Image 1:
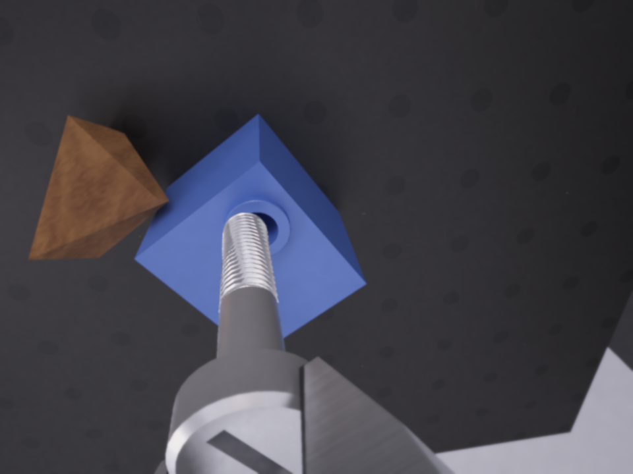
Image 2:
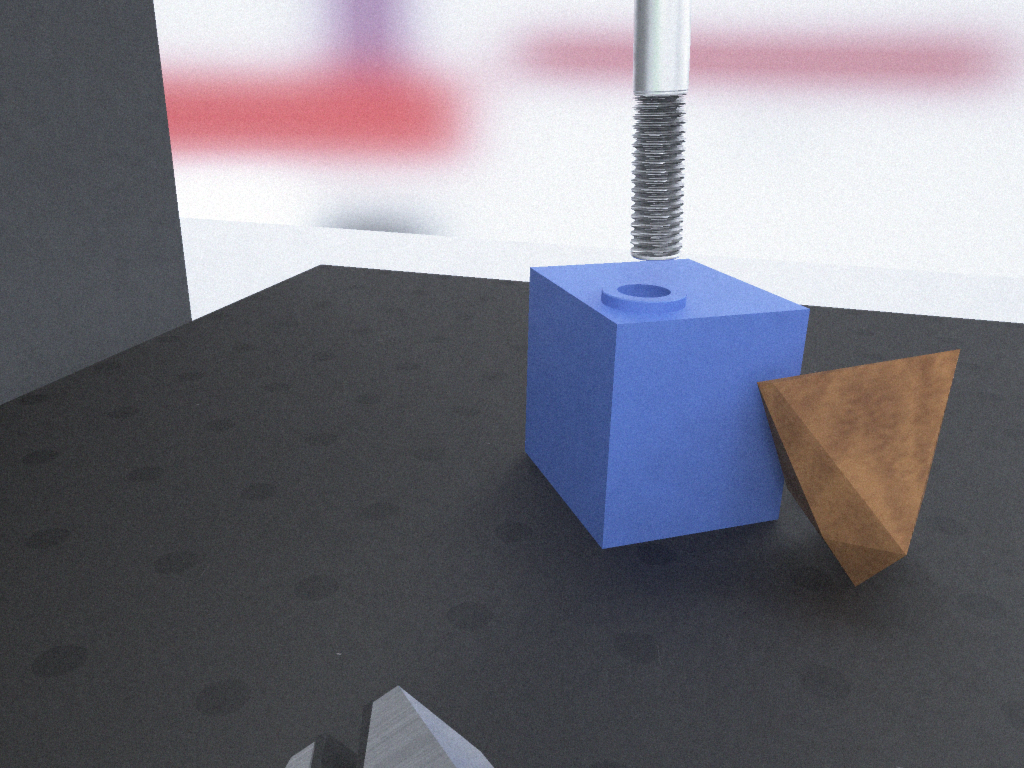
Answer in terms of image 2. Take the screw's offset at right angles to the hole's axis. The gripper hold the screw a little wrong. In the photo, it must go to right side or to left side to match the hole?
Left side
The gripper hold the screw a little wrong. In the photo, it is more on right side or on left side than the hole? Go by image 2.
Right side
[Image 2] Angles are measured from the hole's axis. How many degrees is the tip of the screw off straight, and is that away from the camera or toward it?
2°, away from the camera
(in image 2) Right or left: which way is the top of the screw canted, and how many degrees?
Left, 3 degrees
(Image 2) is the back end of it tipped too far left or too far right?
left
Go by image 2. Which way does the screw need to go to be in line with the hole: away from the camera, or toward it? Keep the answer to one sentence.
It needs to go away from the camera.
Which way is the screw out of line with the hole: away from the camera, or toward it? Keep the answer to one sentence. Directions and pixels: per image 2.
It is out of line toward the camera.
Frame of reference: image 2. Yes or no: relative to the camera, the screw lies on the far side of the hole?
No
